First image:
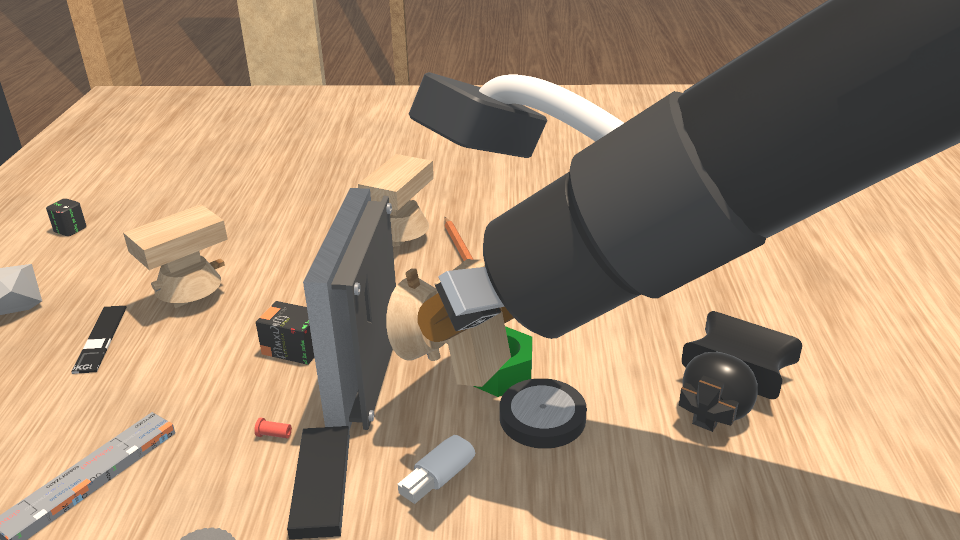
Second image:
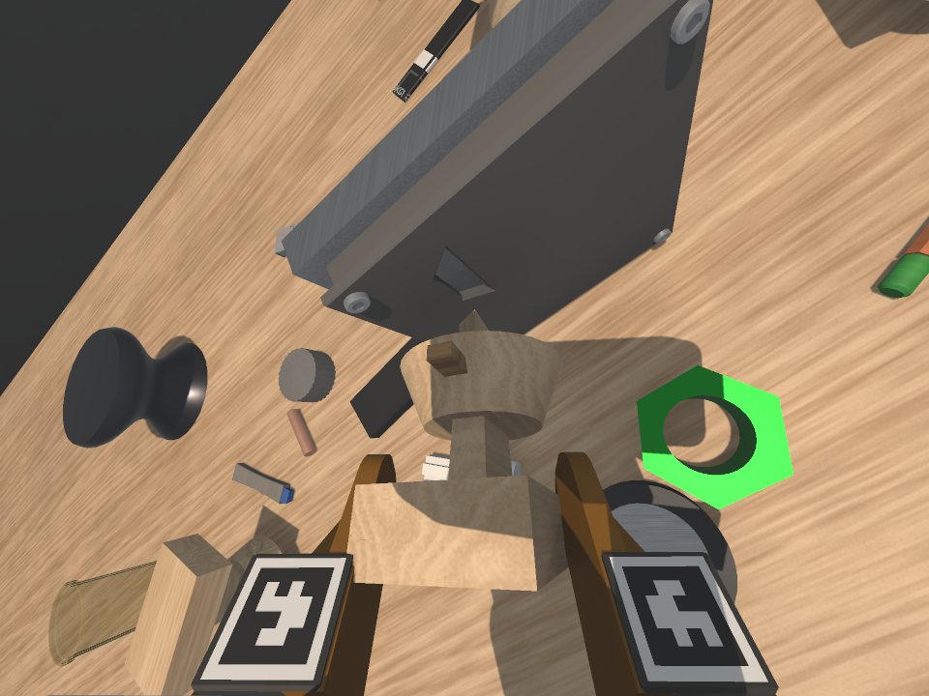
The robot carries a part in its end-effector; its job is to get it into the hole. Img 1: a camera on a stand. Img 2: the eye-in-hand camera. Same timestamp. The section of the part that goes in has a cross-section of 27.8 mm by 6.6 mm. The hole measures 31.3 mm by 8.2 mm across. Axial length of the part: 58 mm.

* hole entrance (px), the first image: (367, 303)
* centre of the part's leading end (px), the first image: (394, 317)
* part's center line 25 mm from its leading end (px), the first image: (432, 319)
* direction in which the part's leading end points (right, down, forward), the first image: [-0.86, -0.02, 0.52]
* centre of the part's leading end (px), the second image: (480, 335)
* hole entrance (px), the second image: (461, 281)
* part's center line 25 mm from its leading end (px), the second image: (482, 418)
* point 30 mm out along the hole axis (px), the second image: (512, 367)
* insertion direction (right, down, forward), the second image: [-0.44, -0.81, 0.38]
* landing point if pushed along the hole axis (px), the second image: (458, 296)
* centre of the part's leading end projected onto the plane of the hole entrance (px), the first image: (367, 316)
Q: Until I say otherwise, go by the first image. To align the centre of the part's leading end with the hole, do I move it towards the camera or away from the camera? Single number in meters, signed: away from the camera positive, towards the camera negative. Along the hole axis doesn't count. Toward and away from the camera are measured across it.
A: 0.0005
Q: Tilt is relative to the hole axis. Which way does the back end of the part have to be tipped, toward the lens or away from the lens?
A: Away from the lens
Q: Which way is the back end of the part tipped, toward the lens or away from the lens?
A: Toward the lens
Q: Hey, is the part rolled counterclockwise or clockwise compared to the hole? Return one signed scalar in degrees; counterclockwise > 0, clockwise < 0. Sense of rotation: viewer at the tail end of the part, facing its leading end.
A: -9
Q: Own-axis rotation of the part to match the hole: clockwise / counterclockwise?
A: counterclockwise
